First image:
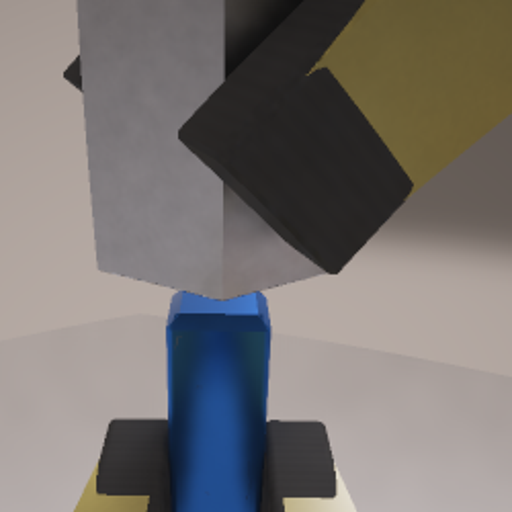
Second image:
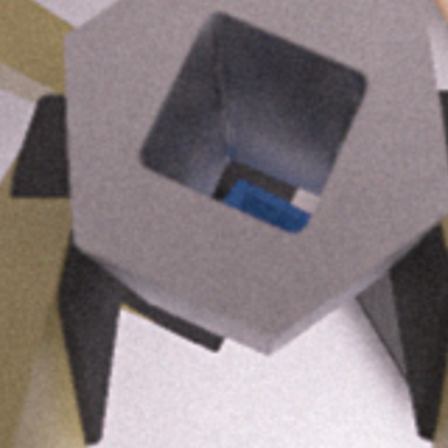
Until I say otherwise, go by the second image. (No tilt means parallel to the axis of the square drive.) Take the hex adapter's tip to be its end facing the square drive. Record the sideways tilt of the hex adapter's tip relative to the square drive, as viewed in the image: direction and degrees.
Right, 7°
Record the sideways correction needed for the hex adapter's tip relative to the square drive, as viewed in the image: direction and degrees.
Left, 7°
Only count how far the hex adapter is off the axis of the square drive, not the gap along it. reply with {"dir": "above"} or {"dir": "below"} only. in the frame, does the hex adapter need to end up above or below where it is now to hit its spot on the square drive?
{"dir": "below"}
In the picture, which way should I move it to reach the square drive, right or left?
right
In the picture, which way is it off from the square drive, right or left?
left
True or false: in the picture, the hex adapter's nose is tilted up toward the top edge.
False
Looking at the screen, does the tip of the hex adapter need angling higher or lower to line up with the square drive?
Higher
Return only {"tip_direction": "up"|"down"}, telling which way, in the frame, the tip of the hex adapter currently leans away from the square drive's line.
{"tip_direction": "down"}
